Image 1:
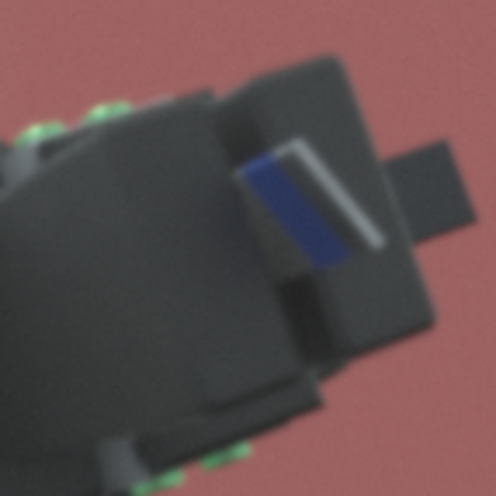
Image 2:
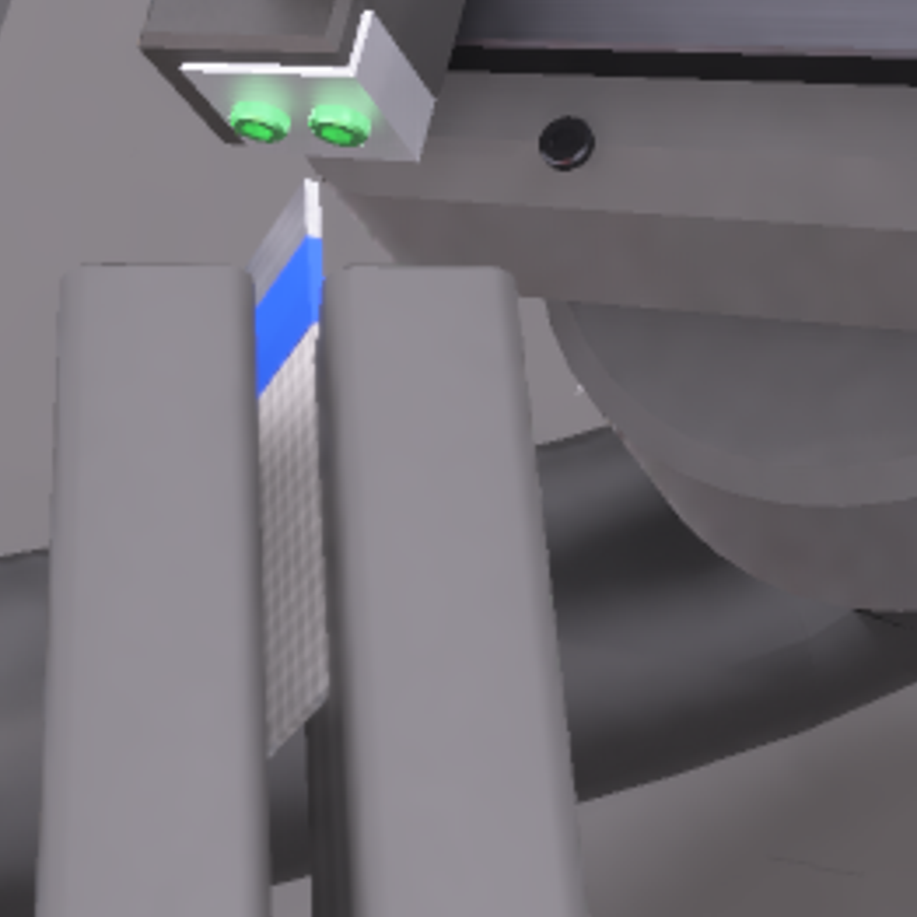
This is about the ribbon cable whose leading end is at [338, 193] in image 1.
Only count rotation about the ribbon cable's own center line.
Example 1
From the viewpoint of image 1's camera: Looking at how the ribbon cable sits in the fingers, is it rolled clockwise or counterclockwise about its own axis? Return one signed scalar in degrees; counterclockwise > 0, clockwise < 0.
22

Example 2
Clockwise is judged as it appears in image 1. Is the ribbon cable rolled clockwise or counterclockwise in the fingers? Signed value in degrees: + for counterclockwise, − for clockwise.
22

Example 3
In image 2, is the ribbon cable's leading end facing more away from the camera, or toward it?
away

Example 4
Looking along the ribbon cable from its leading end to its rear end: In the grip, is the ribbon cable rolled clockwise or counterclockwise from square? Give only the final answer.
counterclockwise

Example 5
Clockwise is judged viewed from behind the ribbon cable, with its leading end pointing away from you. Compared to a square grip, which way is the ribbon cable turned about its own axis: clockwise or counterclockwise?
clockwise
